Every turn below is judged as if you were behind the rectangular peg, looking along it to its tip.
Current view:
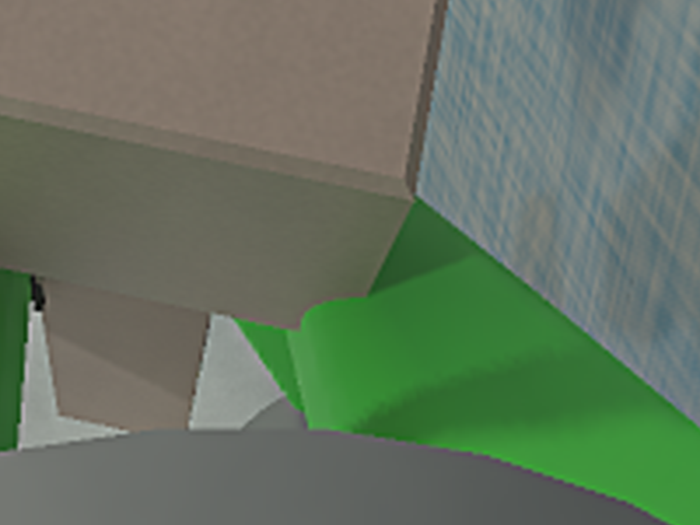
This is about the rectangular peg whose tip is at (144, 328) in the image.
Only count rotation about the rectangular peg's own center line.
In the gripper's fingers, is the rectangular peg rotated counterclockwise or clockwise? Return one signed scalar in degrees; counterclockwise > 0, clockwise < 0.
-16
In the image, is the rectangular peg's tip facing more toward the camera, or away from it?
Away
